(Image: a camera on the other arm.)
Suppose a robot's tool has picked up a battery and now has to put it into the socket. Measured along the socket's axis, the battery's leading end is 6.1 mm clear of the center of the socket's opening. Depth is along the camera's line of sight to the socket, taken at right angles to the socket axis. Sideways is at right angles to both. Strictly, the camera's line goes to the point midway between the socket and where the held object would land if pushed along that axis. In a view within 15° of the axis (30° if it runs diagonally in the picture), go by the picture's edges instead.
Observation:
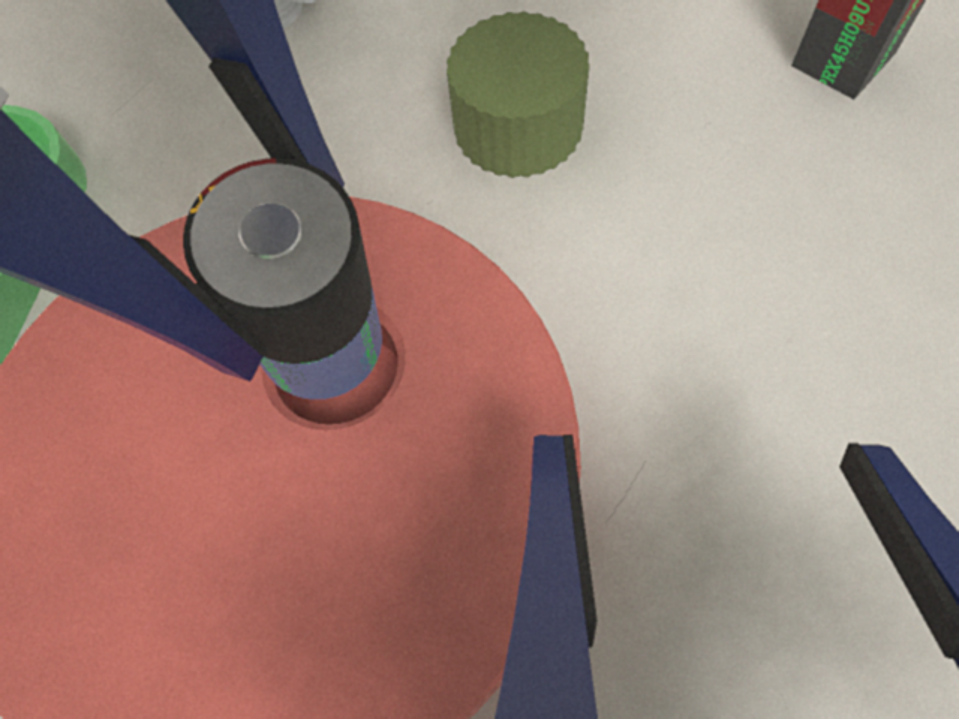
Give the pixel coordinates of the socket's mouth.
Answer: (333, 361)
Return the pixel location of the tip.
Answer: (320, 340)
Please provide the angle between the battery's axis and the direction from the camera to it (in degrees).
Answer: 20.3°
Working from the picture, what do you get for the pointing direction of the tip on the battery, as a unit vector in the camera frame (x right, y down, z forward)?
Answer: [-0.06, 0.29, 0.95]
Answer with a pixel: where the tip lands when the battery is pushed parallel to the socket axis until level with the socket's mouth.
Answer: (327, 352)
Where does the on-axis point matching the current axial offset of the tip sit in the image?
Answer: (326, 349)
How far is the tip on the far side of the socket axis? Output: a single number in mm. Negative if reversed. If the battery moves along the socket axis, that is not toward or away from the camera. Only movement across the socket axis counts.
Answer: 2.7
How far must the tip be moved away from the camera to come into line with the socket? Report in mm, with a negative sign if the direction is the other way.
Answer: -2.7
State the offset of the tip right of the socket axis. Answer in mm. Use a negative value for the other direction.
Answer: -0.2
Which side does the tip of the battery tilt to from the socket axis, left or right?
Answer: left
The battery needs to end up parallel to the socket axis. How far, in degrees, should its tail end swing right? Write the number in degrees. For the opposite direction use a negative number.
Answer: -1.7
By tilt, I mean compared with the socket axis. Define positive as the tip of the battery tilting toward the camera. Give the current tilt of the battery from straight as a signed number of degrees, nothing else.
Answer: -9.7
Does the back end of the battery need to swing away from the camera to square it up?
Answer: Yes
